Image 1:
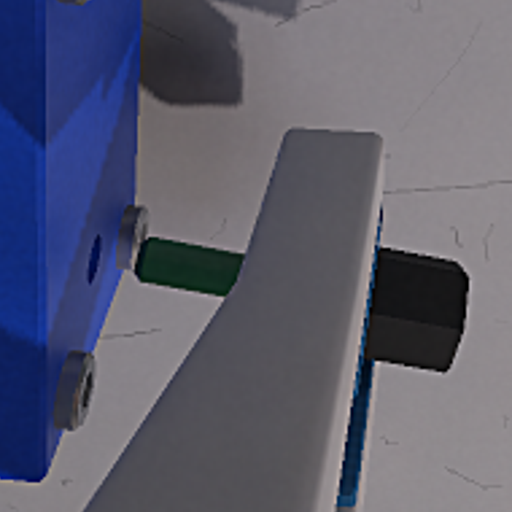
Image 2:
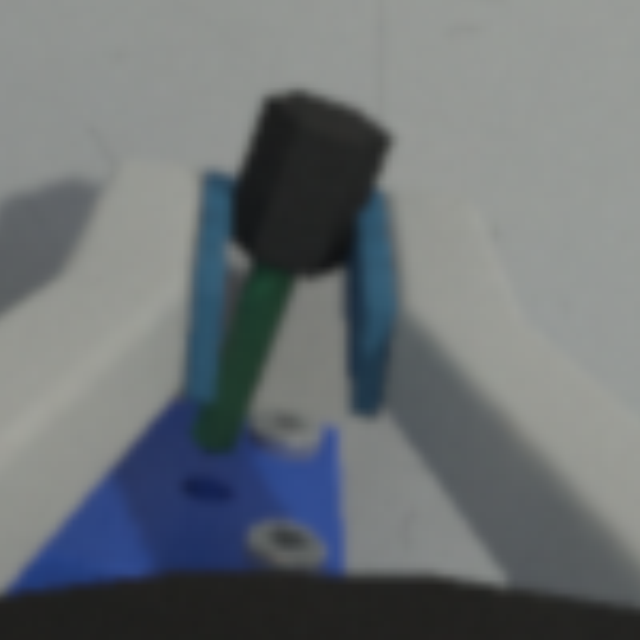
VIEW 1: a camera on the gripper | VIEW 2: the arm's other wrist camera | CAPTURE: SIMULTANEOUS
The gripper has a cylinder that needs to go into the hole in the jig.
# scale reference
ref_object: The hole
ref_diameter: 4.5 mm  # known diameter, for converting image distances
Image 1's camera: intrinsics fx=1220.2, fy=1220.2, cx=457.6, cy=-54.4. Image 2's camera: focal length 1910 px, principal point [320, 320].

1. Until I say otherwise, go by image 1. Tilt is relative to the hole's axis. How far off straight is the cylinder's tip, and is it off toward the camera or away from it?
7°, toward the camera
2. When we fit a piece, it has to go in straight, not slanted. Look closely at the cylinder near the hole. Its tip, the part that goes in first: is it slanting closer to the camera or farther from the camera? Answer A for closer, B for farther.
A
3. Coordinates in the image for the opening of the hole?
[94, 259]
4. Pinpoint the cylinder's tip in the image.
[137, 257]
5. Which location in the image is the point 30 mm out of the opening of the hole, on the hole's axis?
[411, 295]
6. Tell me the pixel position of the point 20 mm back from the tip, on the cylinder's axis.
[344, 296]
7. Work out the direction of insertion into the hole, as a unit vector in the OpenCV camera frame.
[-0.99, -0.13, -0.06]
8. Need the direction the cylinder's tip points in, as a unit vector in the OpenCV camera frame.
[-0.96, -0.22, -0.15]
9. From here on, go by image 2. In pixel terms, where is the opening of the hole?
[207, 489]
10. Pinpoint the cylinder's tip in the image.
[210, 447]
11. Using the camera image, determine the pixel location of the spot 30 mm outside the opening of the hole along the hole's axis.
[276, 166]
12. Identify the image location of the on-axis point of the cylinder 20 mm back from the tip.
[286, 237]
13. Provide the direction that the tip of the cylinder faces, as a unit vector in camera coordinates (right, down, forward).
[-0.33, 0.88, 0.34]
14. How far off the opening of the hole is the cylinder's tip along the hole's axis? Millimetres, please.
3.9 mm
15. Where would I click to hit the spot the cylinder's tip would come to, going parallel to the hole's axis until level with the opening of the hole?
[202, 486]
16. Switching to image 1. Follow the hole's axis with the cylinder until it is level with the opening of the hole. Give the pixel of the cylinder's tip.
[95, 252]
